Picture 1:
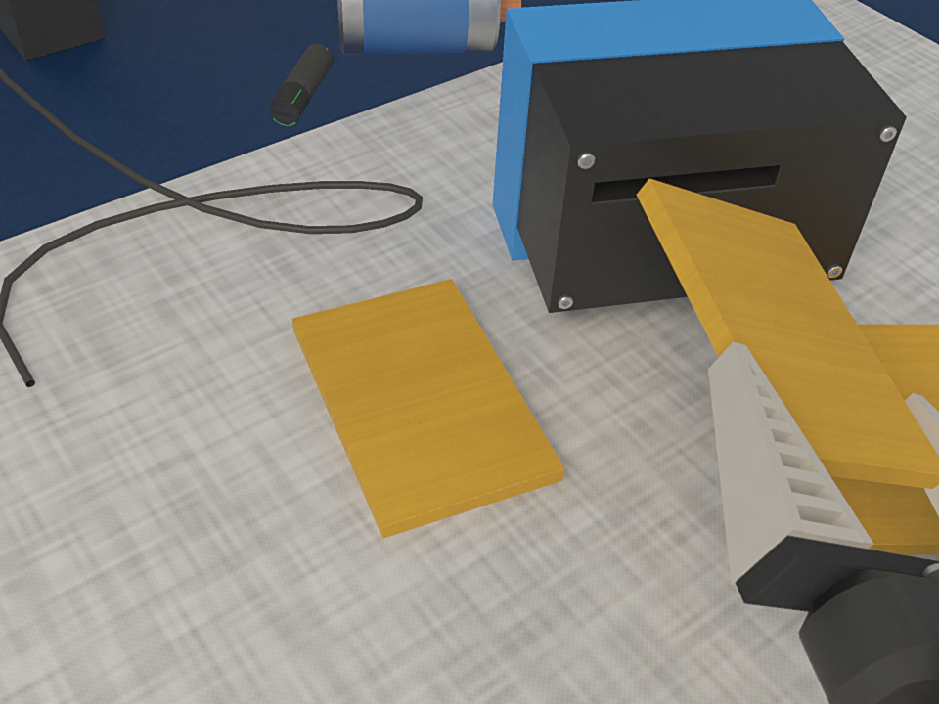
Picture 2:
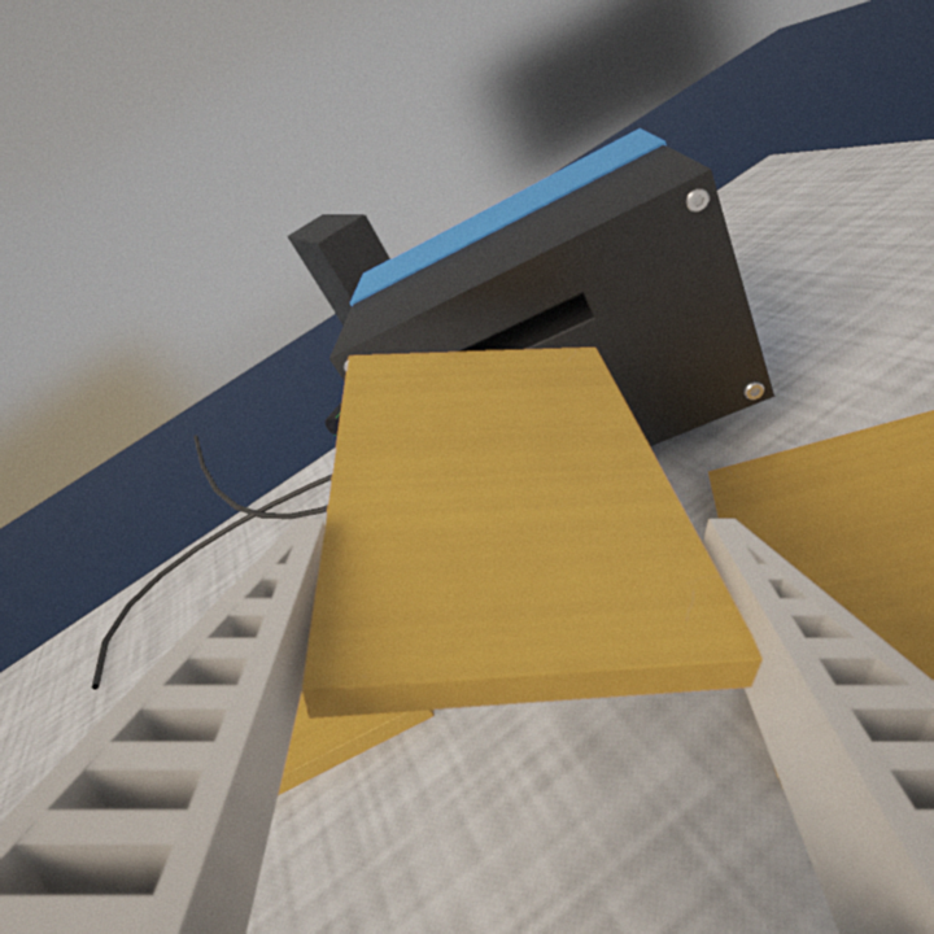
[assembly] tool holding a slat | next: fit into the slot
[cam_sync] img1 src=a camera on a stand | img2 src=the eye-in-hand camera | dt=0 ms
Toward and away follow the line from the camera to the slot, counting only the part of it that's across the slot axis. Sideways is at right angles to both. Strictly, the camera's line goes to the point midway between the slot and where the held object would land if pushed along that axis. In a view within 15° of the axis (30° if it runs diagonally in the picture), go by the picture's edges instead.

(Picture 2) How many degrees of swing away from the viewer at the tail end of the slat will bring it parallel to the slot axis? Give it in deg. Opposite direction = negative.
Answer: -3.3

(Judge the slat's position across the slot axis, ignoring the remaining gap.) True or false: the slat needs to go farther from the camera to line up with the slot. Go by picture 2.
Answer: True

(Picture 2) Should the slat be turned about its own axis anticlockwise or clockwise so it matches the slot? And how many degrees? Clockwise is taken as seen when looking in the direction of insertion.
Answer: Anticlockwise, 26.7°
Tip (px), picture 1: (719, 209)
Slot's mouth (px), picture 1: (687, 184)
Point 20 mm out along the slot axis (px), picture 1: (708, 222)
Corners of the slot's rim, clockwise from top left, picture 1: (595, 183), (781, 166), (775, 185), (592, 203)
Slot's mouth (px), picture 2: (486, 353)
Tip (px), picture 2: (473, 362)
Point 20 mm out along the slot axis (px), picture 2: (488, 382)
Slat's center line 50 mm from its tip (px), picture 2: (495, 476)
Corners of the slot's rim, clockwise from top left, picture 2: (385, 387), (584, 293), (594, 317), (398, 408)
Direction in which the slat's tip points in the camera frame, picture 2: [-0.08, -0.58, 0.81]
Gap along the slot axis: 24.6 mm
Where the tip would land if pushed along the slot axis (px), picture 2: (472, 328)
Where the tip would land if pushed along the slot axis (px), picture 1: (692, 162)

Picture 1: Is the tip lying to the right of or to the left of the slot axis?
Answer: Right
